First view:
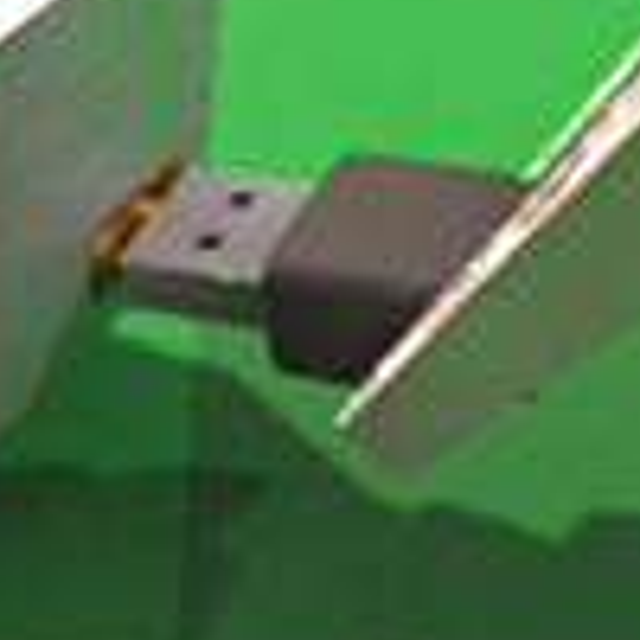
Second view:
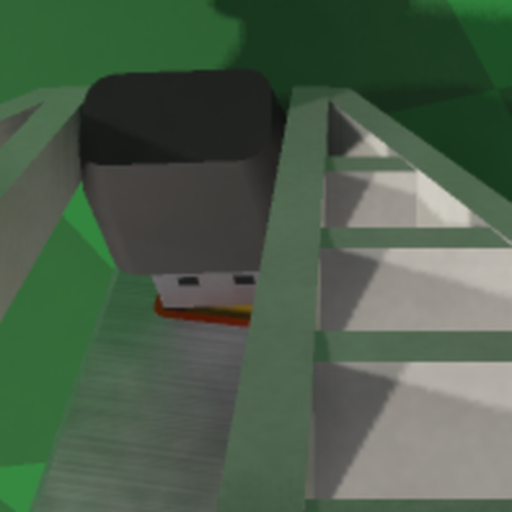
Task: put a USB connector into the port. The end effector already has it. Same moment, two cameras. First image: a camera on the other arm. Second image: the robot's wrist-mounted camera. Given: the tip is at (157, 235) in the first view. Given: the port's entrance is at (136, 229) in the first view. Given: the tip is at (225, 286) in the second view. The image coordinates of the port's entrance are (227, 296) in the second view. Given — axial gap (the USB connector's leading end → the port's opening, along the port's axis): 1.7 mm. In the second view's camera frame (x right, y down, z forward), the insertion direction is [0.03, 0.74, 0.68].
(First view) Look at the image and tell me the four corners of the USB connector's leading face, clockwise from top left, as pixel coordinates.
(189, 164), (197, 215), (125, 309), (115, 257)
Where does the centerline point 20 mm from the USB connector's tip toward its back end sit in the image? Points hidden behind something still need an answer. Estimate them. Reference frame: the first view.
(417, 276)
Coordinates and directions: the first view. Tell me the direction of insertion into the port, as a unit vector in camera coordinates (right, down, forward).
[-0.88, -0.25, 0.40]
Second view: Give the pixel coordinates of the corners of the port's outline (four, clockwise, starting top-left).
(173, 269), (292, 283), (283, 324), (161, 309)
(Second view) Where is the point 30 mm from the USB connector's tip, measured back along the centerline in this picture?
(176, 116)
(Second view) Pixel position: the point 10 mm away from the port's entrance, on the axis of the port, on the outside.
(217, 234)
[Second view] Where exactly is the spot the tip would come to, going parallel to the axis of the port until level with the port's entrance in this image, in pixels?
(227, 296)
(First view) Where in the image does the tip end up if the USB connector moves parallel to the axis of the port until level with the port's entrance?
(136, 229)
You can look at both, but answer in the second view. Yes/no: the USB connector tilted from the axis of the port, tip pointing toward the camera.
no
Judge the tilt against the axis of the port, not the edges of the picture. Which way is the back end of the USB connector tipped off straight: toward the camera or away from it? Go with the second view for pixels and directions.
The back end is tipped toward the camera.
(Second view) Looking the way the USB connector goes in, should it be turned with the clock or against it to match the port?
With it
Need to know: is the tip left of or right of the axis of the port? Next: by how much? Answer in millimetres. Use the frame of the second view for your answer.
0.0 mm
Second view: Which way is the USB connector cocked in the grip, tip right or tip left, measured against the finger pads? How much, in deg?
right, 3°
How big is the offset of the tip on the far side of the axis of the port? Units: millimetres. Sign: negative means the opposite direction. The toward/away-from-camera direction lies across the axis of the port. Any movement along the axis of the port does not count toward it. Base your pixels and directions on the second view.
0.0
